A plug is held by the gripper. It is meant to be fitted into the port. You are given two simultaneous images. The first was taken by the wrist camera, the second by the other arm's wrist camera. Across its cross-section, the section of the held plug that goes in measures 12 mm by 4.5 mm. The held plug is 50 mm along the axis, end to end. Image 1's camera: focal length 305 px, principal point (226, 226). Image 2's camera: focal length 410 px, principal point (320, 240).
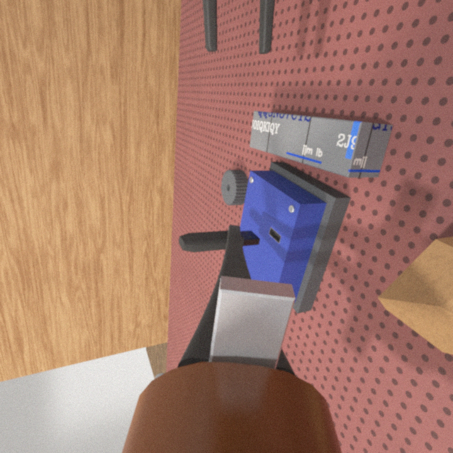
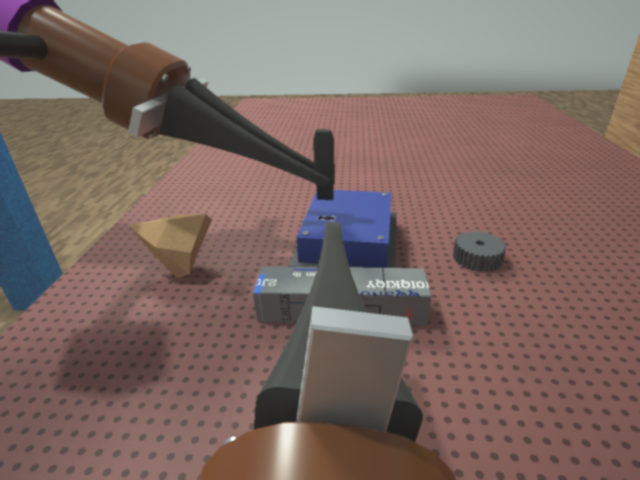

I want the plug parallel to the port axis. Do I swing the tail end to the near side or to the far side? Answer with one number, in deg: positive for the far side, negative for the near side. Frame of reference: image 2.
1.2
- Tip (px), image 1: (255, 237)
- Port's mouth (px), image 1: (274, 235)
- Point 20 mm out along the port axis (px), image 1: (249, 237)
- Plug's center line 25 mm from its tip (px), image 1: (220, 240)
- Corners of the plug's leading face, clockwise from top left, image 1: (251, 230), (260, 238), (259, 244), (250, 236)
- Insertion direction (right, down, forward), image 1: [0.90, -0.07, 0.43]
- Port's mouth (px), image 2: (326, 218)
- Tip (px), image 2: (325, 198)
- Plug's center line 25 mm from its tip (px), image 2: (324, 166)
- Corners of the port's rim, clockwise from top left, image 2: (318, 216), (335, 217), (334, 220), (317, 219)
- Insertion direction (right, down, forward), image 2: [0.03, 0.85, 0.52]
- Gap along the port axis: 15.7 mm
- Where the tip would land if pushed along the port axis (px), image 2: (325, 218)
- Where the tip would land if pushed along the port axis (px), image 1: (275, 235)
